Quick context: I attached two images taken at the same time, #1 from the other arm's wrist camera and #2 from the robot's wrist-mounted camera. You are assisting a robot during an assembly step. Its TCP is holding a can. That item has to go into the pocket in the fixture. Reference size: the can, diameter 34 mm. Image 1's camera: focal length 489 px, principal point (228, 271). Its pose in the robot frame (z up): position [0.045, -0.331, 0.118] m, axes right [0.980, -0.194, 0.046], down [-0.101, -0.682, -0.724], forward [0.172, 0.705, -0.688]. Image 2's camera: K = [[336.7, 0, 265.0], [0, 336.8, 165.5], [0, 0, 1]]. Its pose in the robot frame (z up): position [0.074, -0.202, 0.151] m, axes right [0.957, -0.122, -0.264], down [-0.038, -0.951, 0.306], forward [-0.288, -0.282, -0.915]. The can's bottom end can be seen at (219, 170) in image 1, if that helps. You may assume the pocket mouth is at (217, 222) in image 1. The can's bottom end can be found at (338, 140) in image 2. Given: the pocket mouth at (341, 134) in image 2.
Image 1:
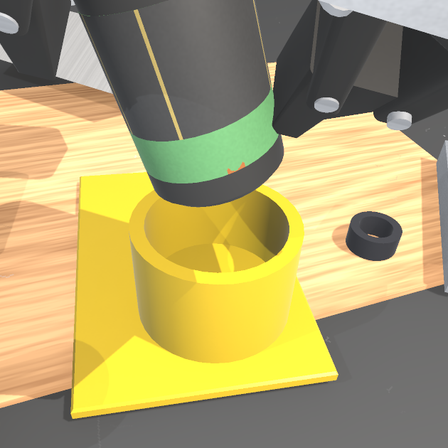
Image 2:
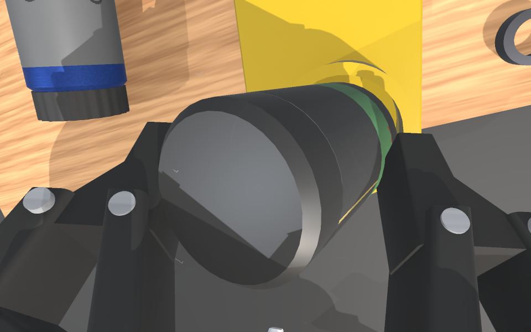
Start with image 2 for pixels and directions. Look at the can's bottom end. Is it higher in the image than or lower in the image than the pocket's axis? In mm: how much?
2 mm higher
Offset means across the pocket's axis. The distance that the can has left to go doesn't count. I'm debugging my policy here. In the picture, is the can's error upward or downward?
Upward
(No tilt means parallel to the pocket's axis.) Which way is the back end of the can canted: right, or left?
It's canted left.
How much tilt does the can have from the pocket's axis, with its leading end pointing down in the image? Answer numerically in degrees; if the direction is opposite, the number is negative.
1
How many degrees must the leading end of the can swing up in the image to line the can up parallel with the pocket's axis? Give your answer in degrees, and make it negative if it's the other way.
1
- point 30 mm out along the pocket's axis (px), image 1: (221, 119)
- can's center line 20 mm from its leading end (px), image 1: (196, 95)
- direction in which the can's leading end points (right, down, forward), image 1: [0.25, 0.70, 0.67]
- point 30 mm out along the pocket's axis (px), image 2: (334, 160)
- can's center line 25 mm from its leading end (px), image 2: (301, 160)
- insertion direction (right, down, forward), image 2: [0.26, -0.31, 0.91]
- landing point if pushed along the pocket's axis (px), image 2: (341, 129)
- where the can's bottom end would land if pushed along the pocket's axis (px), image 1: (217, 218)
